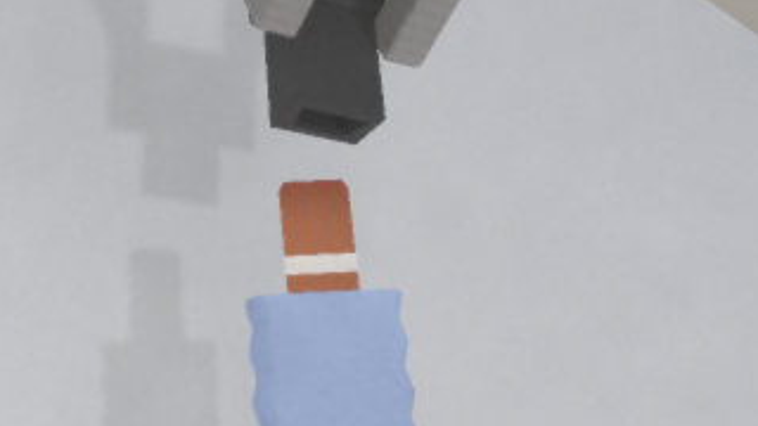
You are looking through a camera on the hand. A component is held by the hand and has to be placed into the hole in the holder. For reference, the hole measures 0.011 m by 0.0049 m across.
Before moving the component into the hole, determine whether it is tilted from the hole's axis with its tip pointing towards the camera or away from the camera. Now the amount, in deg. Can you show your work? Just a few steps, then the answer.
Tip at (311, 184)
30 mm back along its center line: (332, 401)
If it were straight, that would be at (328, 396)
The difference has a component of 6.6 px away from the camera
At about 2.32 px/mm, that's 6.6 / 2.32 = 2.8 mm
Its back end leans asin(2.8 / 30) = 5° that way, so its tip points towards the camera
=> Towards, 5°

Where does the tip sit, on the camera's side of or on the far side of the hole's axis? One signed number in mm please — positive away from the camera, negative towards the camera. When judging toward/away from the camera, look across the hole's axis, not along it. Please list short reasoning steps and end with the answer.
Tip at (311, 184), hole at (327, 123)
Gap along the axis ≈ 10.7 mm
Pushed straight in, it lands at (305, 117)
Its miss has a component of 8.2 px towards the camera
Scale that way ≈ 3.5 px/mm
Offset = 8.2 / 3.5 = 2.3 mm
=> -2.3

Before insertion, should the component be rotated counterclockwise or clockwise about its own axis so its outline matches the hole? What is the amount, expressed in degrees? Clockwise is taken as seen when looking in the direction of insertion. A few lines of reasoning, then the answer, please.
Across its tip, its midline runs from (282, 186) to (339, 183)
Matched to the hole, that would run from (286, 181) to (335, 187)
So it's rolled about 25° counterclockwise
=> Clockwise, 25°

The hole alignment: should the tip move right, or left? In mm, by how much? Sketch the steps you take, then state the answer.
Tip at (311, 184), hole at (327, 123)
Gap along the axis ≈ 10.7 mm
Pushed straight in, it lands at (305, 117)
Its miss has a component of 21.4 px left
Scale that way ≈ 7.11 px/mm
Offset = 21.4 / 7.11 = 3.0 mm
=> Right, 3.0 mm
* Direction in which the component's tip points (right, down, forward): [-0.05, -0.93, 0.37]
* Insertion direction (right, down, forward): [-0.02, -0.89, 0.45]
